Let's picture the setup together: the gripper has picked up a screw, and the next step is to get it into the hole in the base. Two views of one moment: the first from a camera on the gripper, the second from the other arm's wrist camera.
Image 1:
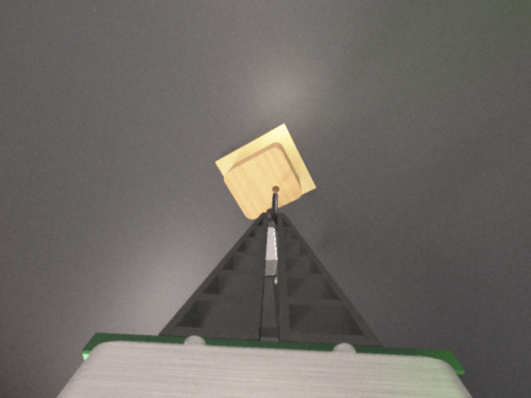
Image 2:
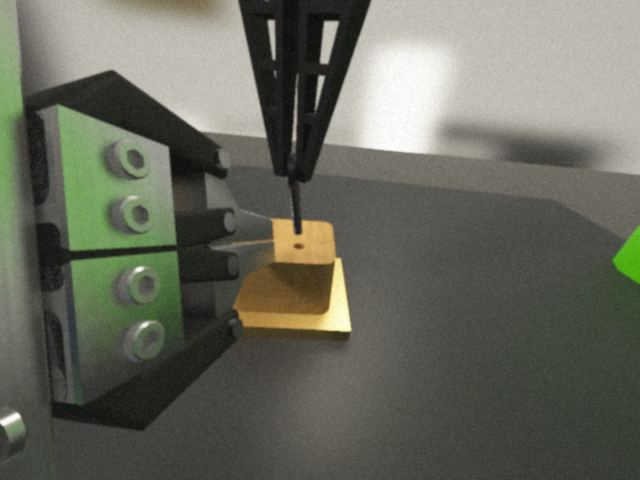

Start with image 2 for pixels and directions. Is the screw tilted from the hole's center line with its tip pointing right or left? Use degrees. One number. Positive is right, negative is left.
5
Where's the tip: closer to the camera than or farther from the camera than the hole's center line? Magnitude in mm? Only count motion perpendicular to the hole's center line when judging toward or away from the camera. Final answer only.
Closer, 1 mm
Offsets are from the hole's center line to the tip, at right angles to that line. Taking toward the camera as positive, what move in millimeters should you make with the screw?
-1 mm
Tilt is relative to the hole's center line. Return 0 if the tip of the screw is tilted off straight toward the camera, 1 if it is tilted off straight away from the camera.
1
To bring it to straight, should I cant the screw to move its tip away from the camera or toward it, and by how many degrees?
Tip toward the camera, 10°
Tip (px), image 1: [275, 194]
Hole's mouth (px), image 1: [275, 189]
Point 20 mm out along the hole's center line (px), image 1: [274, 199]
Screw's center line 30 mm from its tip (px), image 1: [274, 221]
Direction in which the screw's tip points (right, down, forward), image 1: [0.06, -0.53, 0.85]
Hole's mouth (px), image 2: [299, 246]
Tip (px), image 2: [298, 232]
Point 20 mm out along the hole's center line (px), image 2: [300, 204]
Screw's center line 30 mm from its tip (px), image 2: [292, 167]
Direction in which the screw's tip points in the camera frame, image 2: [0.01, 0.77, 0.64]
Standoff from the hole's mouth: 7 mm
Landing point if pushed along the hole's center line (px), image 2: [297, 247]
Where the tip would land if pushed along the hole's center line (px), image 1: [275, 191]
